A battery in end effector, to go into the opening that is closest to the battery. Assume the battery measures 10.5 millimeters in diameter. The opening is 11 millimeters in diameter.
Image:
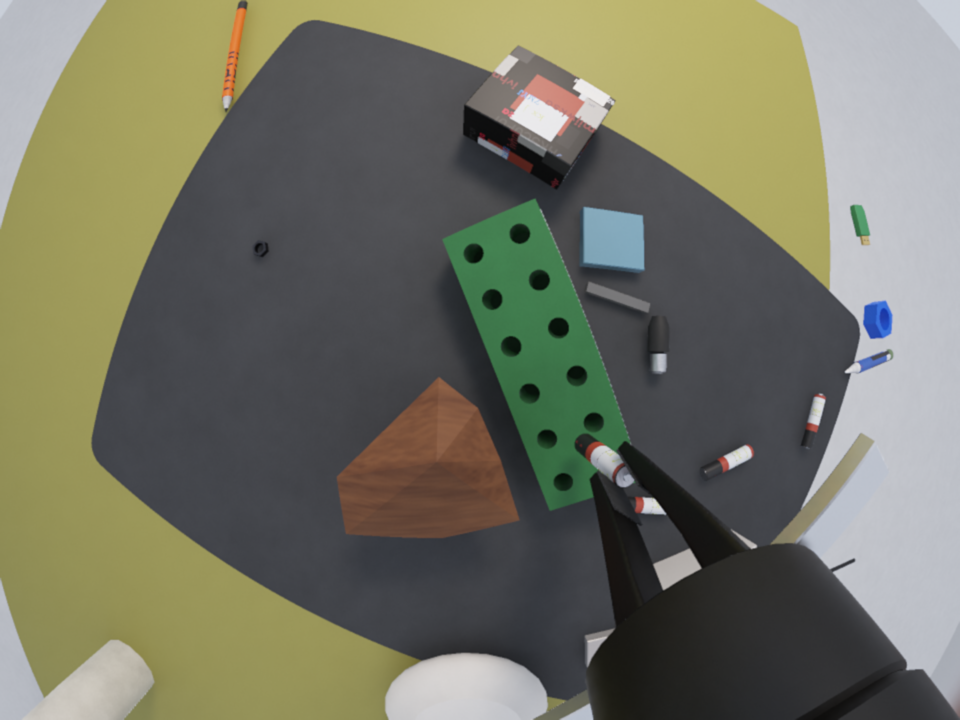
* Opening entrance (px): (593, 422)
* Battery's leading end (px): (583, 443)
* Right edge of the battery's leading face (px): (592, 439)
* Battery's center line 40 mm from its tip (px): (621, 472)
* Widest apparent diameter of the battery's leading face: 20 px
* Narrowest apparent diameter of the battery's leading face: 17 px
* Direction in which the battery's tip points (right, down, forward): [-0.18, -0.14, 0.98]
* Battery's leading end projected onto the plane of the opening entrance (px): (582, 435)
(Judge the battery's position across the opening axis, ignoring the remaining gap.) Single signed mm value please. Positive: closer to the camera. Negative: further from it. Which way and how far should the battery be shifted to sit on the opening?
5.5
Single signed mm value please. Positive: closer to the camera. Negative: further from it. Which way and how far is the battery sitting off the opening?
-5.5
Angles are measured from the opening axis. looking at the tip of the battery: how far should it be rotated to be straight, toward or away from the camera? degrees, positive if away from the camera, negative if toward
+7°
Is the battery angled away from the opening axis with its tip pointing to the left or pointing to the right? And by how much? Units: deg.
Left, 21°
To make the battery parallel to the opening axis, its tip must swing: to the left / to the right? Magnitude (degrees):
Right, 21°
